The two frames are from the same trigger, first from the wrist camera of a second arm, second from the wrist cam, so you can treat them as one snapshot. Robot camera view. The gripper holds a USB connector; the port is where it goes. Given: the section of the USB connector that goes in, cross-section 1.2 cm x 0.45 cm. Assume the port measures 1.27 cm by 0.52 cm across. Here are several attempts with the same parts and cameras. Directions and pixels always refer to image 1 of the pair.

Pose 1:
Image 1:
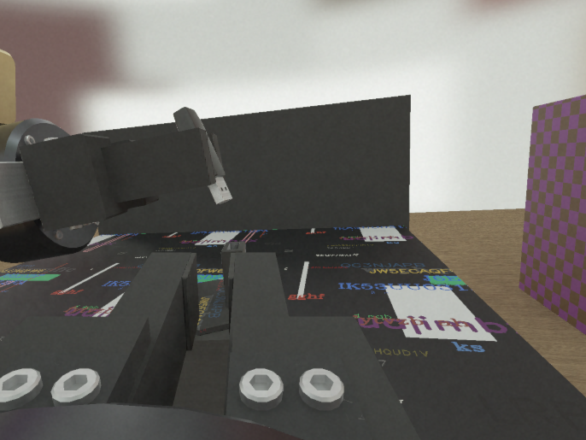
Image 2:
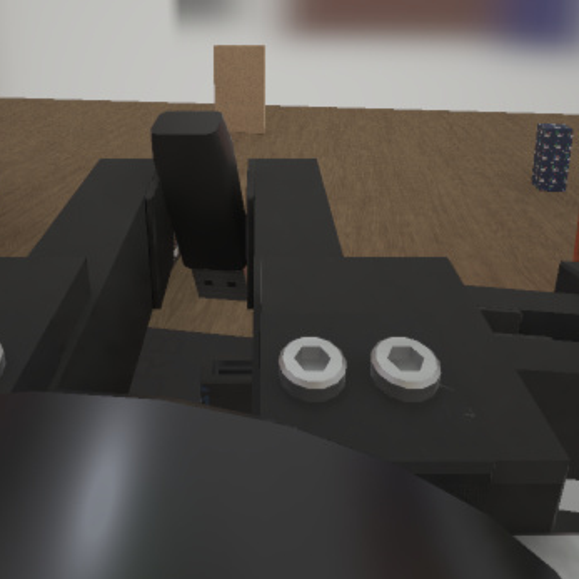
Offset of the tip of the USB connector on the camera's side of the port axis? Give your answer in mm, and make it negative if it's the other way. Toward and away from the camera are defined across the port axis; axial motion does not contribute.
-2.8
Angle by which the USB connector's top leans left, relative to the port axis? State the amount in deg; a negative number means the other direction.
19
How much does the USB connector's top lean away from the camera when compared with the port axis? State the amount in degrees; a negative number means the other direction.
10
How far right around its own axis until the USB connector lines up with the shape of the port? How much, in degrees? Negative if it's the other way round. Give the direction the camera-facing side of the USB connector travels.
12
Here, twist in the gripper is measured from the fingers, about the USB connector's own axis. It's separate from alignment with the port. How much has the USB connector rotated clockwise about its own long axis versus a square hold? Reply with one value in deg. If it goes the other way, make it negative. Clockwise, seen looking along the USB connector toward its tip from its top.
10
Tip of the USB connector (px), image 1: (224, 201)
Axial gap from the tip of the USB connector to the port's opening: 21.5 mm

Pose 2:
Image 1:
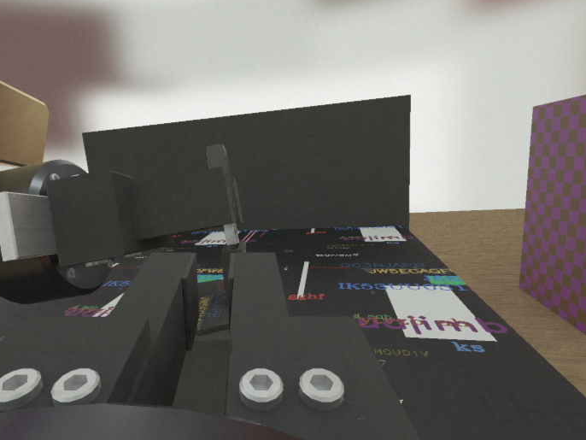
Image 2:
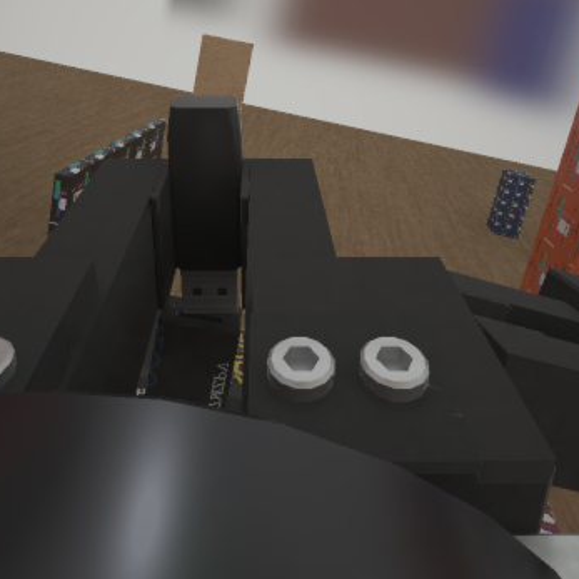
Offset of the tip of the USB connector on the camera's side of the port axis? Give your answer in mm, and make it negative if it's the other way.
1.8
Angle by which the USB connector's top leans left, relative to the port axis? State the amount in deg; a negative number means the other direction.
5
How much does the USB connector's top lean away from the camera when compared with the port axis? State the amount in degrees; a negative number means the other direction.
12
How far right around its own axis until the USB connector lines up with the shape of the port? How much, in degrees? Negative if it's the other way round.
0
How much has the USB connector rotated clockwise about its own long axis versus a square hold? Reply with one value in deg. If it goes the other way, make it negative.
0
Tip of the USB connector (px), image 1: (233, 244)
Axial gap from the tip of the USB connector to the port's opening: 1.4 mm

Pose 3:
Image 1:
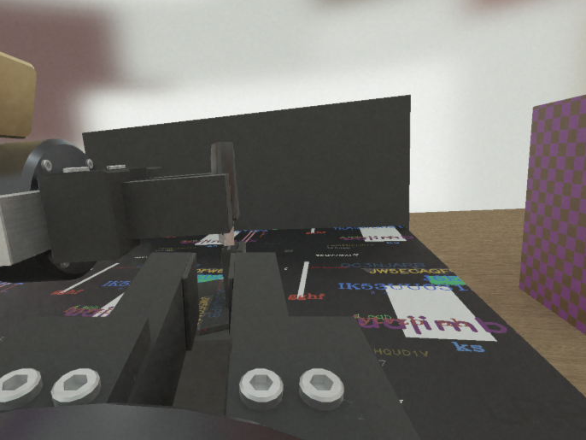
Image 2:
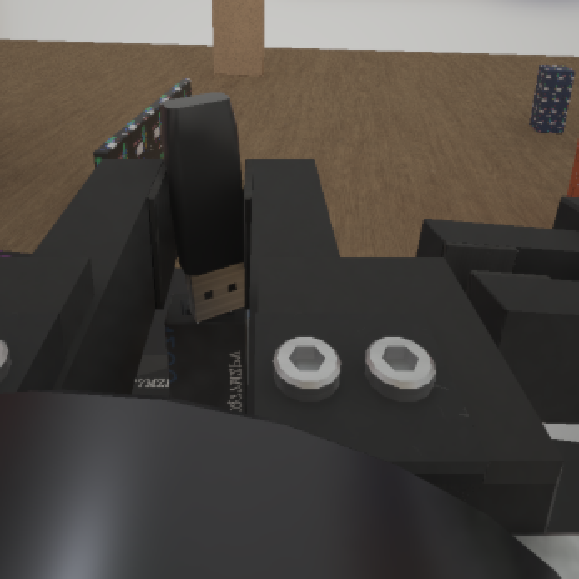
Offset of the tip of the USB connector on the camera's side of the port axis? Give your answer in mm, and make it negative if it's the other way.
2.5
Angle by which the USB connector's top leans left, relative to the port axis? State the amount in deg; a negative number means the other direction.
-3
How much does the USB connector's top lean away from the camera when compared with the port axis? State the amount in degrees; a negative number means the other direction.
4
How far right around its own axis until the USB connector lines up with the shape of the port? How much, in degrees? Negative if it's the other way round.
-24
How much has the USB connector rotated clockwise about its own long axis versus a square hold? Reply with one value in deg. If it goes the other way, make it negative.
-24
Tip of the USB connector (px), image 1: (226, 244)
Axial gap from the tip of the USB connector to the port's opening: 1.9 mm

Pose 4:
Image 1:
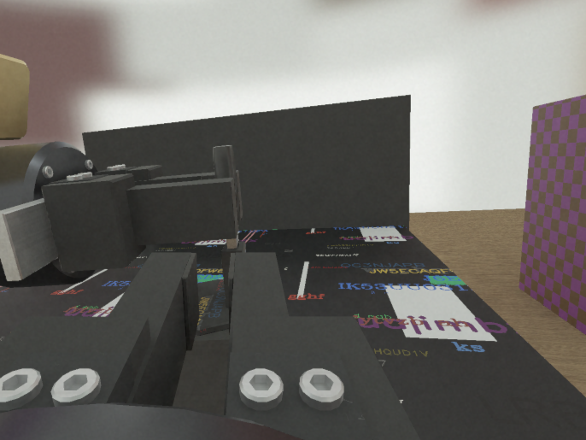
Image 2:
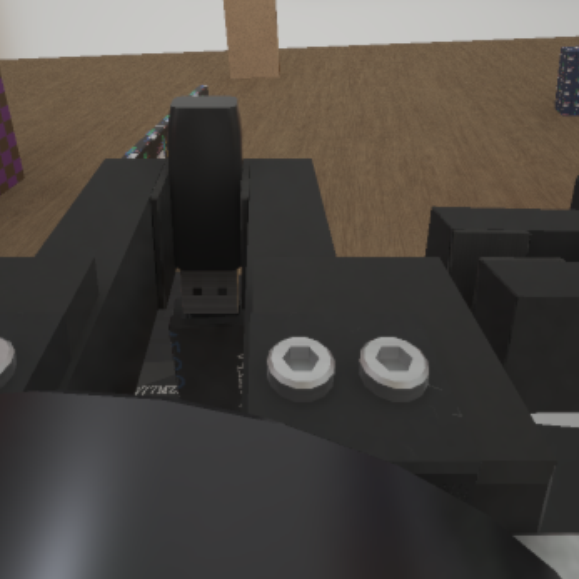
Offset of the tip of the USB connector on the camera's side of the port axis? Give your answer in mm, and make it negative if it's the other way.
0.0
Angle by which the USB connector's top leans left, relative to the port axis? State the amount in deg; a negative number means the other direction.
1
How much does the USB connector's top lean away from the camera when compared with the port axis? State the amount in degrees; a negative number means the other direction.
-4
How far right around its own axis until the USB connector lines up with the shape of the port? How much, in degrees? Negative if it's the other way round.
-1
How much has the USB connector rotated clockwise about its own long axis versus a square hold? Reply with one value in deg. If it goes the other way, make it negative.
0
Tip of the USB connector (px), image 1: (233, 244)
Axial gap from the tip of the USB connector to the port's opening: 0.6 mm

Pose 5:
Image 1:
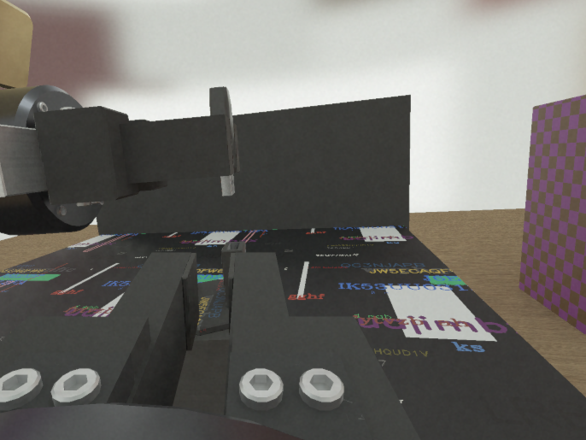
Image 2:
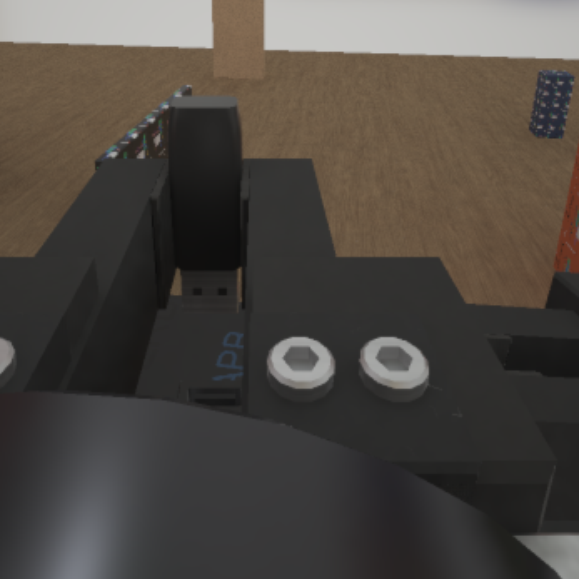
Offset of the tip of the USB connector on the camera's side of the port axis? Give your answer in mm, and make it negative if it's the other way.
0.0
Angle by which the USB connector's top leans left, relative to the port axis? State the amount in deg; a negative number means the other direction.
0
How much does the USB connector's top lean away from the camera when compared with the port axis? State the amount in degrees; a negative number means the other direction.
0
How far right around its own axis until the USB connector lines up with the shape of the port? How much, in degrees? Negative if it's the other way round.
0
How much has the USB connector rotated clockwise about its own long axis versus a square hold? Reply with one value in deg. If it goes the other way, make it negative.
0
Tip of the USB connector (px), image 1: (228, 194)
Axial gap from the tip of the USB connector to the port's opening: 24.9 mm

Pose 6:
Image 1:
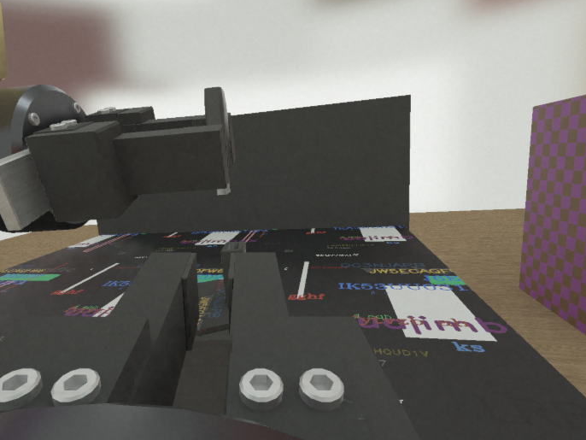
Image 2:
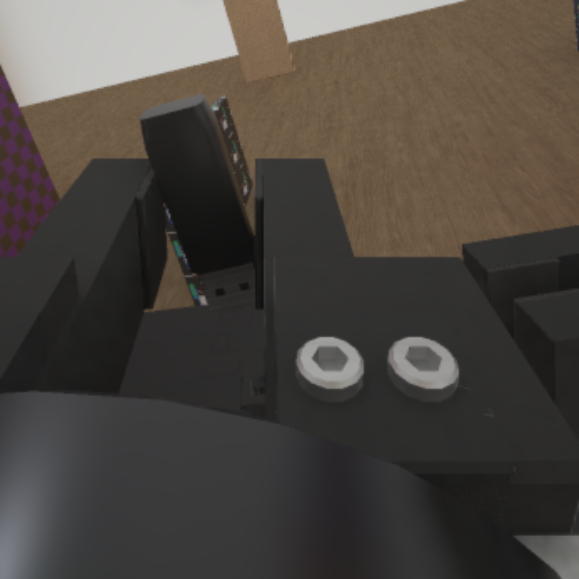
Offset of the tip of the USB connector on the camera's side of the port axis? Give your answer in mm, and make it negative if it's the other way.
-1.8
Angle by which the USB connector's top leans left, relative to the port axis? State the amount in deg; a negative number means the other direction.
0
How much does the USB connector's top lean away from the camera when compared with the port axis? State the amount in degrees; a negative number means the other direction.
0
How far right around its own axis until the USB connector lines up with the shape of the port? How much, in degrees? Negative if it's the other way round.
0
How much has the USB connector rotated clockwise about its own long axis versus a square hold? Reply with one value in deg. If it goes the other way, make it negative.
0
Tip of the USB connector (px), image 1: (224, 193)
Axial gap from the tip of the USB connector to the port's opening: 25.4 mm
